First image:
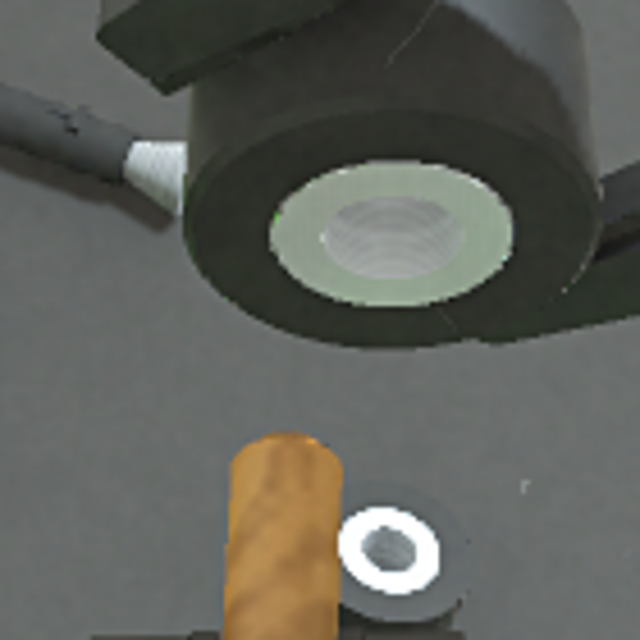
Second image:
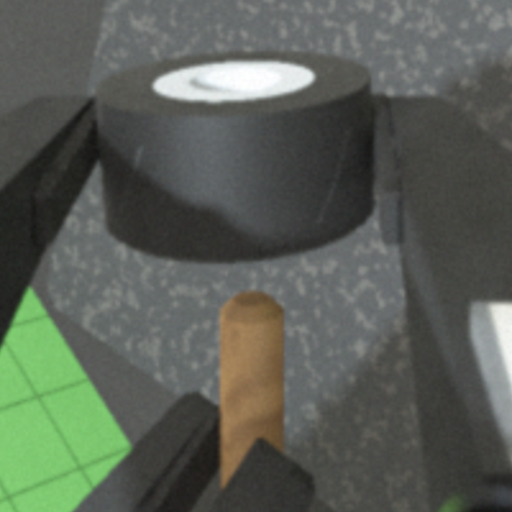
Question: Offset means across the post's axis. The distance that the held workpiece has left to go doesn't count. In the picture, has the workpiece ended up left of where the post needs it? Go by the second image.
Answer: Yes

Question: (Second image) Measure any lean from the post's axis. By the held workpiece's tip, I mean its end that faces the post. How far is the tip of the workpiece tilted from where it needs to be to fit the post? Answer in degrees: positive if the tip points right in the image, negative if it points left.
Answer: +2°

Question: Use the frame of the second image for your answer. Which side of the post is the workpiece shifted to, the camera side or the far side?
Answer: The camera side, 10.0 mm.
